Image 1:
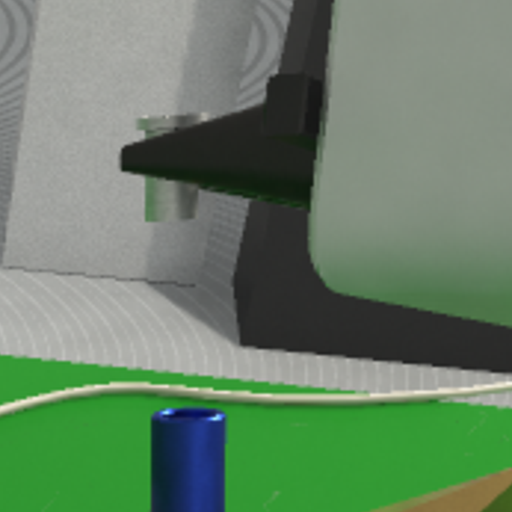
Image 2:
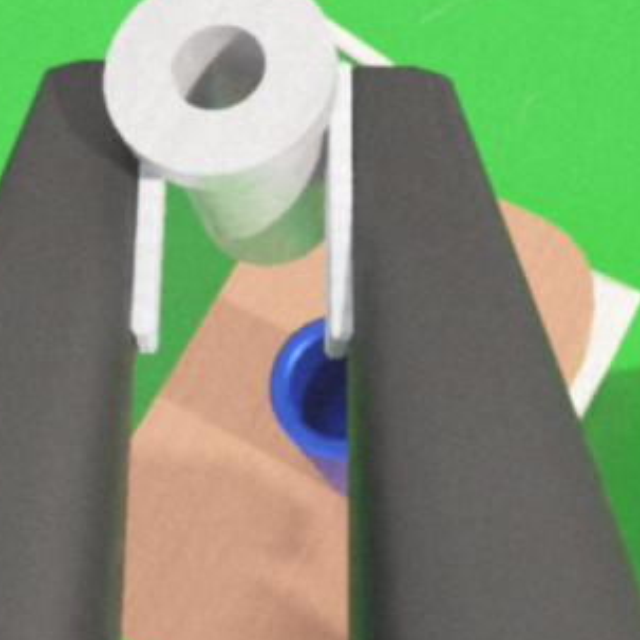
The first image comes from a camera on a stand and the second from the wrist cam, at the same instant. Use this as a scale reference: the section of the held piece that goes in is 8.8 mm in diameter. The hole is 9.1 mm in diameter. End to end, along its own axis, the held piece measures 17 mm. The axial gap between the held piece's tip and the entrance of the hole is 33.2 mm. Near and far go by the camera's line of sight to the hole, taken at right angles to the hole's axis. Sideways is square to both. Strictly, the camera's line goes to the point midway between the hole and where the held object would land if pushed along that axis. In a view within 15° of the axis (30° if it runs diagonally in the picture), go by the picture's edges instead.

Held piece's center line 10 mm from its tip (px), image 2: (242, 129)
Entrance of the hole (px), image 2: (340, 383)
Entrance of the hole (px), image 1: (188, 413)
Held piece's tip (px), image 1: (171, 219)
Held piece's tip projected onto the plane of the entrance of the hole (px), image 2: (343, 341)
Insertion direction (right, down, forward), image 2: [0.23, 0.37, 0.90]

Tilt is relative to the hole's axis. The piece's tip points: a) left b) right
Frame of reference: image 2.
a
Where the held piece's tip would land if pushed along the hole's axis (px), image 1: (169, 411)
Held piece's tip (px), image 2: (270, 199)

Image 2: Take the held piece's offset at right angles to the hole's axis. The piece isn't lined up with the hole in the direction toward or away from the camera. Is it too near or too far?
Too far

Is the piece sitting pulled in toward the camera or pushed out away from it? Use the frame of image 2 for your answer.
Pushed out away from the camera, 3.1 mm.
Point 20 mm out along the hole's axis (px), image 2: (301, 316)
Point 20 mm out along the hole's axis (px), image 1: (189, 298)

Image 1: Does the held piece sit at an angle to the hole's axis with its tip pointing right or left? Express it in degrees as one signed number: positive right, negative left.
0

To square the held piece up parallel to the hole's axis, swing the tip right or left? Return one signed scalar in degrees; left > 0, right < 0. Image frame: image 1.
0
